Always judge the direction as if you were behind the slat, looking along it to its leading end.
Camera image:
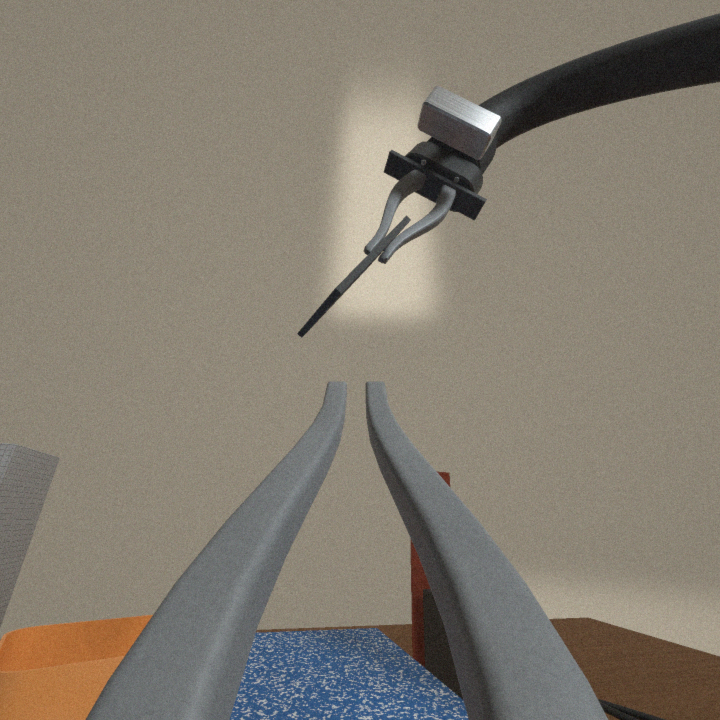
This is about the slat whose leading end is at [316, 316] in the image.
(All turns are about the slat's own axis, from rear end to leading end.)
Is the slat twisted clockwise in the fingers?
no

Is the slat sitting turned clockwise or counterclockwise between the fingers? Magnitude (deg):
counterclockwise, 18°
